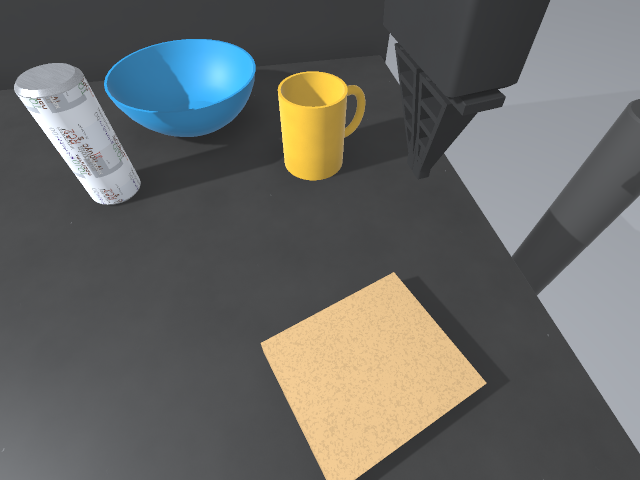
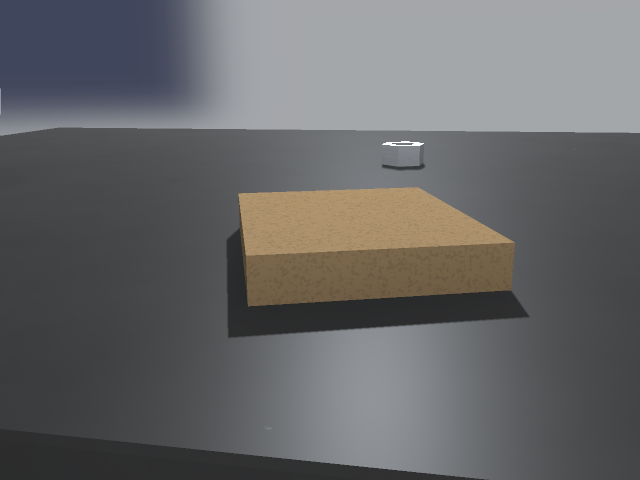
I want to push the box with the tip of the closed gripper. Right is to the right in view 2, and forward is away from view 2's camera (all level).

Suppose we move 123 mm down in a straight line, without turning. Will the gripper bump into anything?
Yes.
